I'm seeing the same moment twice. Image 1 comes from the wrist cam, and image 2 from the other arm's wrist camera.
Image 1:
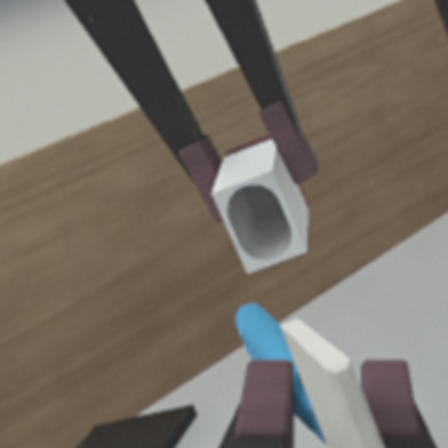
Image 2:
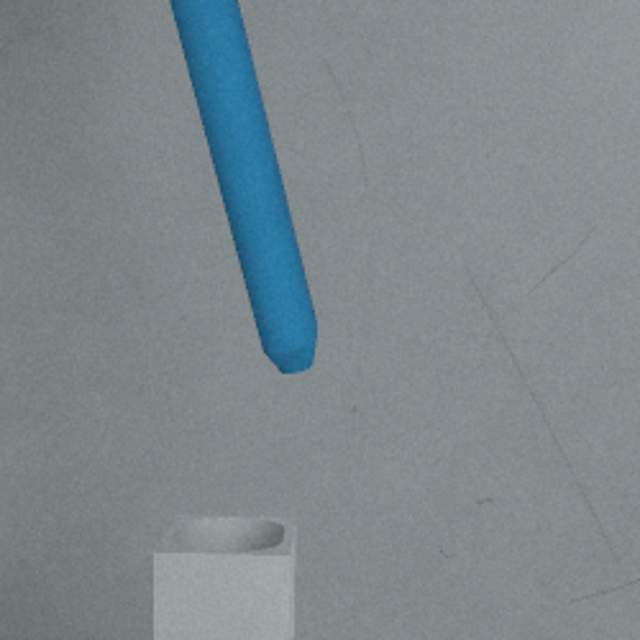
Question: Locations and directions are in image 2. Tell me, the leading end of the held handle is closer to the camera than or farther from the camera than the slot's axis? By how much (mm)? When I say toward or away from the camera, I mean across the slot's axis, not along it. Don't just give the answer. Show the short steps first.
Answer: Image 2: leading end at [297, 363], slot at [229, 533]
Image 1: leading end at [255, 330], slot at [259, 222]
Let g be the gap along the axis, d the offset away from image 2's camera, and s the offset to the right in image 2
s ≈ 8.8 mm
In image 2 it looks 23.9 mm out along the axis: 0.98 g + 0.21 d - 0.01 s = 23.9
In image 1 it looks 25.8 mm out along the axis: 0.32 g + 0.77 d + 0.55 s = 25.8
Solving: g = 20.5 mm, d = 18.7 mm
=> farther, 18.7 mm
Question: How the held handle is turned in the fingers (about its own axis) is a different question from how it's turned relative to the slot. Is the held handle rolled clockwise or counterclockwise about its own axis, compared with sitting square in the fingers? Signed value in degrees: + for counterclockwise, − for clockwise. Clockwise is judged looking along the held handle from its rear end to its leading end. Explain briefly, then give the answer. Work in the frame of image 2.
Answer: Across its leading end, its midline runs from [281, 367] to [313, 359]
Square in the fingers, that would run from [282, 365] to [312, 361]
So it's rolled about 21° counterclockwise
=> +21
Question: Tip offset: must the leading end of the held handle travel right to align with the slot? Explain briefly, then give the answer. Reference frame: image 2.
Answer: Leading end at [297, 363], slot at [229, 533]
Gap along the axis ≈ 20.5 mm
Pushed straight in, it lands at [294, 506]
Its miss has a component of 64.5 px right
Scale that way ≈ 7.36 px/mm
Offset = 64.5 / 7.36 = 8.8 mm
=> no
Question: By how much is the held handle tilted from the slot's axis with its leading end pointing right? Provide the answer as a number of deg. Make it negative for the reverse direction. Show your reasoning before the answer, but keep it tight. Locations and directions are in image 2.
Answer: Leading end at [297, 363]
30 mm back along its center line: [242, 148]
If it were straight, that would be at [301, 139]
The difference has a component of 59.4 px left
At about 7.54 px/mm, that's 59.4 / 7.54 = 7.9 mm
Its rear end leans asin(7.9 / 30) = 15° that way, so its leading end points right
=> +15
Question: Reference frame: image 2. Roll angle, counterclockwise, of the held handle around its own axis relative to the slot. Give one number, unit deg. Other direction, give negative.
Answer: -1
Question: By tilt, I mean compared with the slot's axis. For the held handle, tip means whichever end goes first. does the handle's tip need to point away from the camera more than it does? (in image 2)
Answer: no
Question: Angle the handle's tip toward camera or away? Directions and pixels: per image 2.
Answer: toward
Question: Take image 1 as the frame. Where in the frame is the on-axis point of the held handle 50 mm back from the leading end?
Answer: [278, 360]
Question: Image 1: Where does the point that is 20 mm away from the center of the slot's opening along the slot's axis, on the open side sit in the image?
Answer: [254, 249]
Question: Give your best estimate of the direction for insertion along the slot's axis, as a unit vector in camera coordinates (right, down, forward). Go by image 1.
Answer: [-0.01, -0.30, 0.95]
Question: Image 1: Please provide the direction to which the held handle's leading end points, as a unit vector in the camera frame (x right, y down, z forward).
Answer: [-0.16, 0.00, 0.99]
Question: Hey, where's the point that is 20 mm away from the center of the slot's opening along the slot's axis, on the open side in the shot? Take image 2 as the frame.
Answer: [230, 376]
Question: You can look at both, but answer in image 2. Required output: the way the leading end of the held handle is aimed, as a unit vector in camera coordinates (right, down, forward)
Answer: [0.26, 0.89, 0.38]
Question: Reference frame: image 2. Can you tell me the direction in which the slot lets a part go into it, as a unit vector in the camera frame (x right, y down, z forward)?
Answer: [-0.01, 0.98, 0.20]
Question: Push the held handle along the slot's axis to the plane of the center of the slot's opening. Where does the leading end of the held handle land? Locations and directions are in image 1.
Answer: [260, 298]
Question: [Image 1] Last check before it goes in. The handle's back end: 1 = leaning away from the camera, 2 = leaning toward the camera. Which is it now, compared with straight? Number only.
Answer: 2
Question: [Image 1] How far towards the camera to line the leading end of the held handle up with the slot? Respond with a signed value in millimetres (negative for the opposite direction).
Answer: +20.5
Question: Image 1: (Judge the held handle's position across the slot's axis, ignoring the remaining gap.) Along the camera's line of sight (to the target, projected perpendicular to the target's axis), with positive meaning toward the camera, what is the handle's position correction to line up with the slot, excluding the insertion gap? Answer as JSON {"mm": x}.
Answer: {"mm": 20.5}
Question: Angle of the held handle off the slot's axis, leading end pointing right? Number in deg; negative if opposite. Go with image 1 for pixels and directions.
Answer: -6
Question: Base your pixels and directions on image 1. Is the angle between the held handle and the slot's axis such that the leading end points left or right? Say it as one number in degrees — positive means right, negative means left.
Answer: -6
